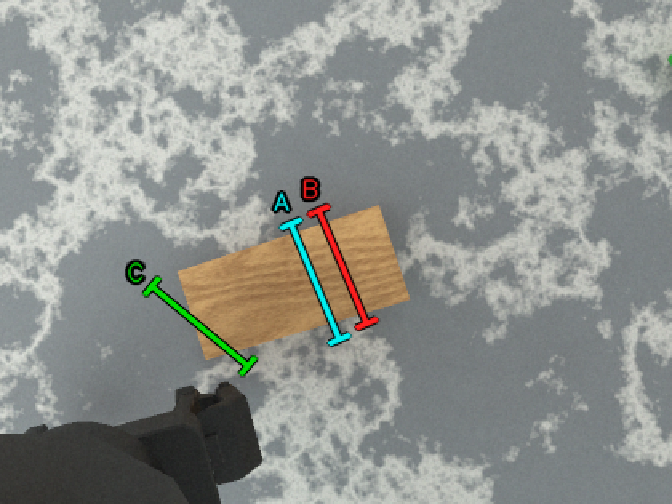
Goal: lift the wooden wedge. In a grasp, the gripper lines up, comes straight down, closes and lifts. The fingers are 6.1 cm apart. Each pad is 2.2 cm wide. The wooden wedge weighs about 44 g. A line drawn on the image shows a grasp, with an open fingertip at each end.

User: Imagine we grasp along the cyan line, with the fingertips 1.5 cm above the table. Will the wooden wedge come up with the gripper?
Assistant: Yes
